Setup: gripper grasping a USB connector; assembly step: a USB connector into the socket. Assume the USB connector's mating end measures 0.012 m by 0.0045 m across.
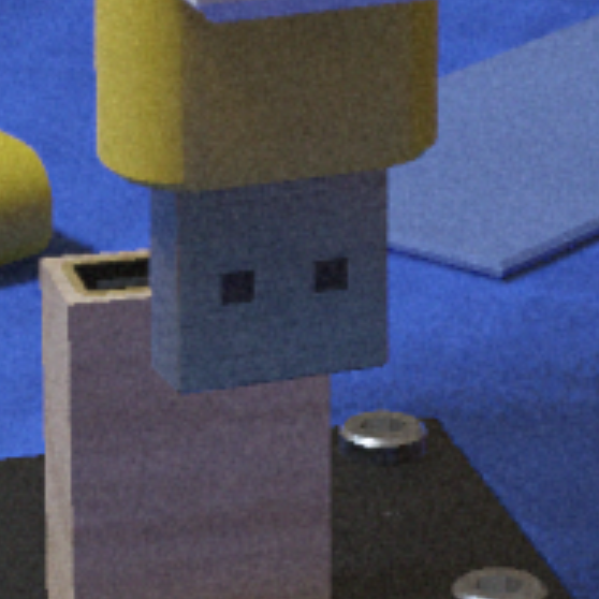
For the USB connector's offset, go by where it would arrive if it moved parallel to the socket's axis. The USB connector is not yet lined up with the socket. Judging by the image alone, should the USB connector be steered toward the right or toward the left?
Toward the left
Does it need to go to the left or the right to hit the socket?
left
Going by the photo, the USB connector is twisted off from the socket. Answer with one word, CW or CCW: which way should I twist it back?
CW
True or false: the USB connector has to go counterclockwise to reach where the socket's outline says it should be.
False.
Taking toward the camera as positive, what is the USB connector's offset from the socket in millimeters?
18.8 mm
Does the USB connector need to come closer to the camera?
No.
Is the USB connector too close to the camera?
Yes.
